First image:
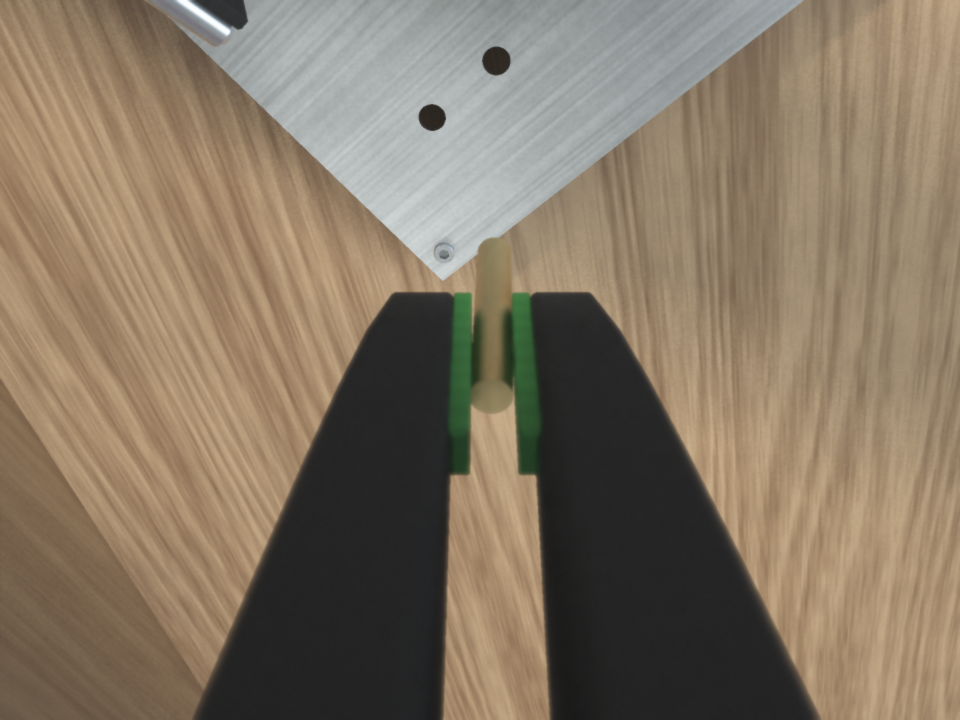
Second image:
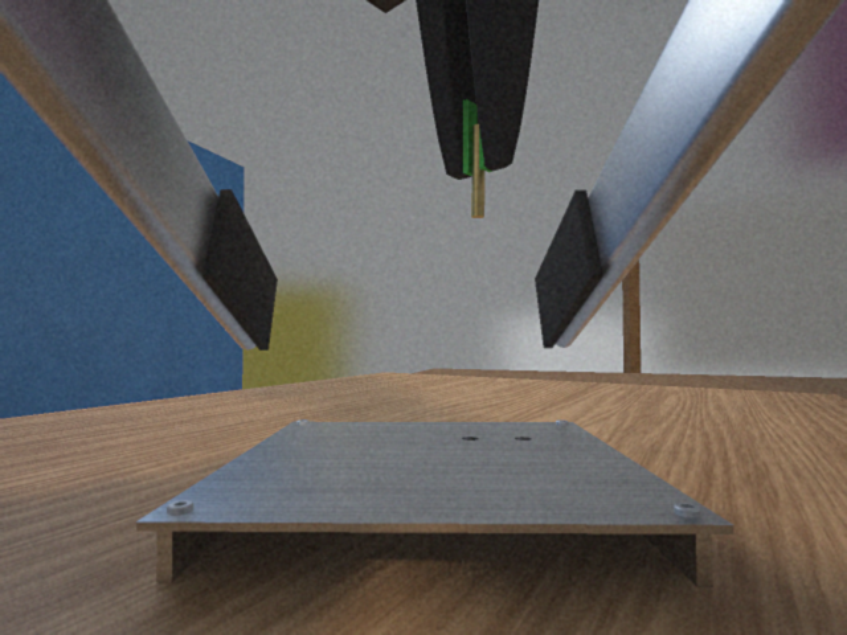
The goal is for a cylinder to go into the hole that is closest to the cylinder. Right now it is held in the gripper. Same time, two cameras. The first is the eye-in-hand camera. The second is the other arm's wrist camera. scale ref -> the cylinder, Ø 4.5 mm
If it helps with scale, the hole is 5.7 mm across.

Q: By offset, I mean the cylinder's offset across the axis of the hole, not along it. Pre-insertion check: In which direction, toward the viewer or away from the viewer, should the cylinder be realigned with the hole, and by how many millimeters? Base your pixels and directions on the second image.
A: Toward the viewer, 2 mm
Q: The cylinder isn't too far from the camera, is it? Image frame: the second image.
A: Yes, it is.
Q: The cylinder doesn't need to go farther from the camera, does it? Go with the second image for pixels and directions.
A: No, it doesn't.
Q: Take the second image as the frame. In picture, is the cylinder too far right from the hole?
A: Yes
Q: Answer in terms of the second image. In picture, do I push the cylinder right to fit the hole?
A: No
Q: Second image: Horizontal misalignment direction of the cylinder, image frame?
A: right
